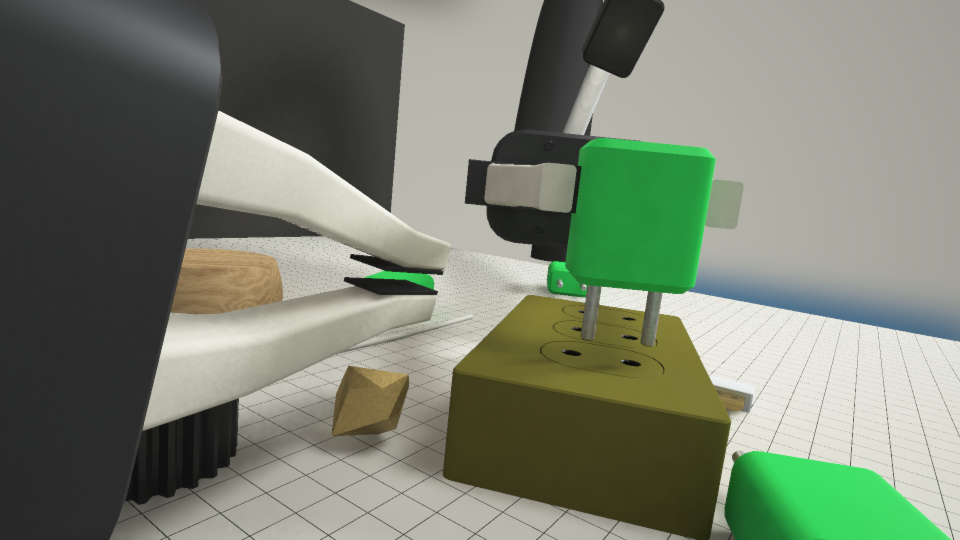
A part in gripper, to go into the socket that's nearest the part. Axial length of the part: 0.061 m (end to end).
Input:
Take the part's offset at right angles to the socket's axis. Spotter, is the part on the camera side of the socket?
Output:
Yes
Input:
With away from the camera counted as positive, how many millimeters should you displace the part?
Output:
3.1 mm
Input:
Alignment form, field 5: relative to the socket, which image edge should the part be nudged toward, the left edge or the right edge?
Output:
Left edge
